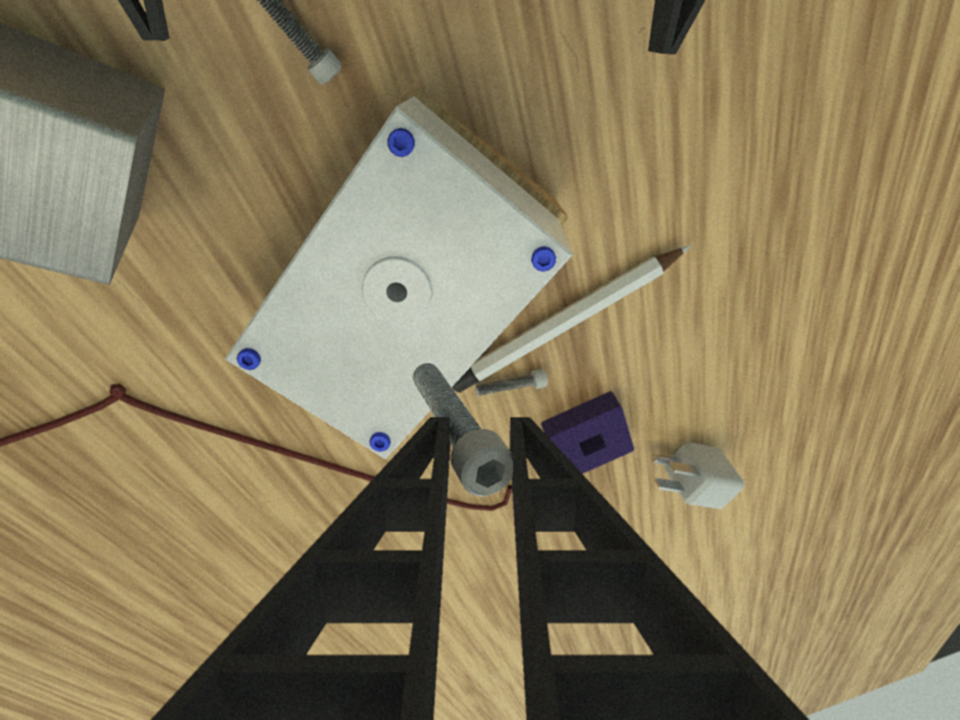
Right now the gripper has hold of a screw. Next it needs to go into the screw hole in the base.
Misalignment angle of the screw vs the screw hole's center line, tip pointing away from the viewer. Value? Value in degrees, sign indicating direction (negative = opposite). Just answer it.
9

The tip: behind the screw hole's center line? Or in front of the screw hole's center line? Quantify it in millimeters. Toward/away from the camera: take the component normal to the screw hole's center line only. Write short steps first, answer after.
Tip at [425, 375], screw hole at [396, 292]
Gap along the axis ≈ 56.5 mm
Pushed straight in, it lands at [446, 268]
Its miss has a component of 37.8 px toward the viewer
Scale that way ≈ 3.58 px/mm
Offset = 37.8 / 3.58 = 10.6 mm
Final answer: in front, 10.6 mm

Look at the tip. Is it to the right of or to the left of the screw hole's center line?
right

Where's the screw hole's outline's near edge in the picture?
[399, 282]

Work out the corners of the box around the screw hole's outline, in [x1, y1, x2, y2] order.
[385, 282, 407, 302]

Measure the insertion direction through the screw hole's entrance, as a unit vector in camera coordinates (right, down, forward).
[0.01, -0.47, 0.88]
